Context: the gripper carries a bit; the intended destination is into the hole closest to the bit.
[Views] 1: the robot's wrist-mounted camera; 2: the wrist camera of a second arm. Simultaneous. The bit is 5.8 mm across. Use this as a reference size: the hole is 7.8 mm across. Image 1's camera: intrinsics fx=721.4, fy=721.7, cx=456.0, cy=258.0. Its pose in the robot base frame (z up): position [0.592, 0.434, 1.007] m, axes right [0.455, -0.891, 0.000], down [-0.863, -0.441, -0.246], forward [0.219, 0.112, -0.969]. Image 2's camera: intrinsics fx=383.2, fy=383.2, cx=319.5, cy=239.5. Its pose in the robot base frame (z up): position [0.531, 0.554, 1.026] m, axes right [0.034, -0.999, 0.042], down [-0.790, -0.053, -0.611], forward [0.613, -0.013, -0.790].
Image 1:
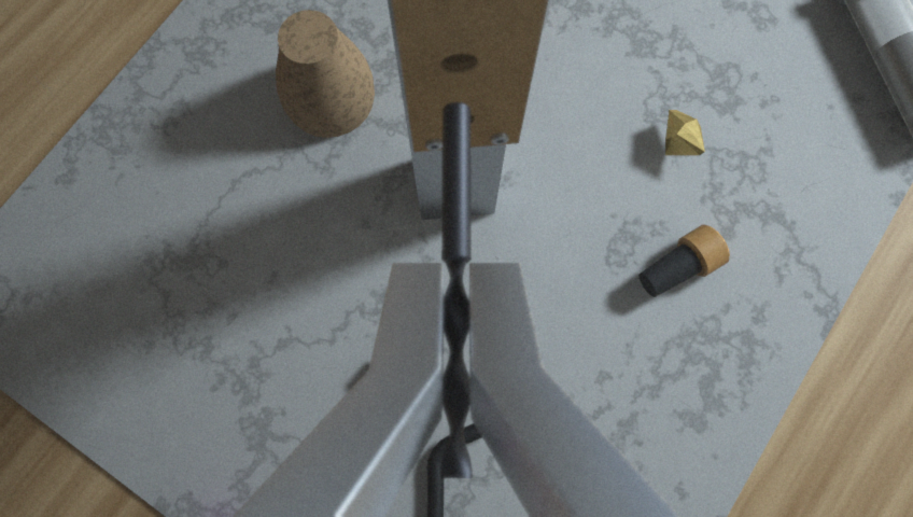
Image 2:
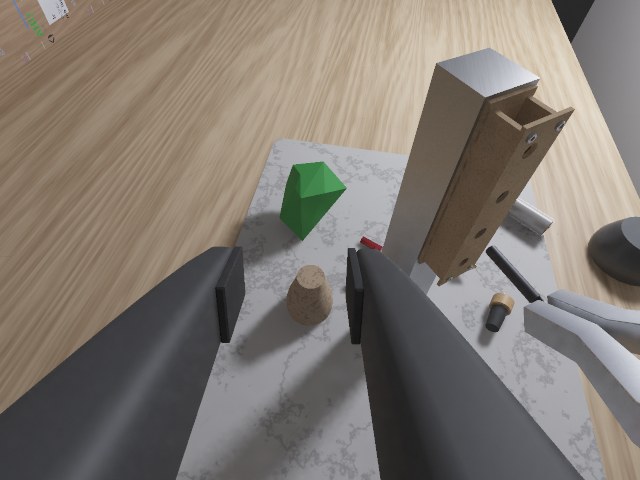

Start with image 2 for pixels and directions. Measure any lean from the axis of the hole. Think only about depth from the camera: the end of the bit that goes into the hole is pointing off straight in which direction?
Away from the camera

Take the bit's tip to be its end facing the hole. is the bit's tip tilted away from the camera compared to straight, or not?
yes

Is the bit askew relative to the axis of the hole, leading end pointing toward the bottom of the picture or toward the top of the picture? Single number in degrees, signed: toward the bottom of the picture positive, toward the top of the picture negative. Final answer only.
-3.8
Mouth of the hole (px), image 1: (459, 63)
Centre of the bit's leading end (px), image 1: (456, 107)
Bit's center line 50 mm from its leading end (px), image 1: (456, 350)
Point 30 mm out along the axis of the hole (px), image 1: (473, 201)
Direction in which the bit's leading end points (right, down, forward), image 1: [0.00, -0.97, 0.25]
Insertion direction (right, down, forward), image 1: [-0.09, -0.97, 0.24]
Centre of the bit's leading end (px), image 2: (489, 248)
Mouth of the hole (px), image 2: (480, 233)
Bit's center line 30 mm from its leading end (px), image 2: (531, 295)
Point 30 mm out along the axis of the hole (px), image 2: (525, 275)
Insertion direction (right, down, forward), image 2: [-0.50, -0.70, 0.51]
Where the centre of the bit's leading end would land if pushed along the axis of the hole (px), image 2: (477, 236)
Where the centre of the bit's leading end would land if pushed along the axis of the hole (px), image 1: (452, 68)

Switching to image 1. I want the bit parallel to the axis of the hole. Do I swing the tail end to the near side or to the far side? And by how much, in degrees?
Far side, 0.4°

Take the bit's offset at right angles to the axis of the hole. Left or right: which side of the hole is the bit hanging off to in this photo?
left

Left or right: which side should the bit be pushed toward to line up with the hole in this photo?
right

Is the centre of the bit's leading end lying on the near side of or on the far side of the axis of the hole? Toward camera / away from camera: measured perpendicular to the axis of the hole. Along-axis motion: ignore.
Far side
